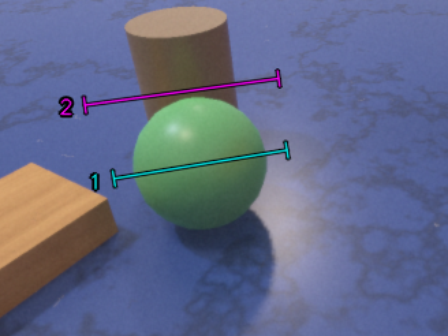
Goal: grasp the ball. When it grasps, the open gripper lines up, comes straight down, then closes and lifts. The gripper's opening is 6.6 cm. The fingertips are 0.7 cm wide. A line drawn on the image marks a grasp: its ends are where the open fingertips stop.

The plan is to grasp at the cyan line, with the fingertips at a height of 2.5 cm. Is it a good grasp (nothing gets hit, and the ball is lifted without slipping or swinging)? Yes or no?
Yes
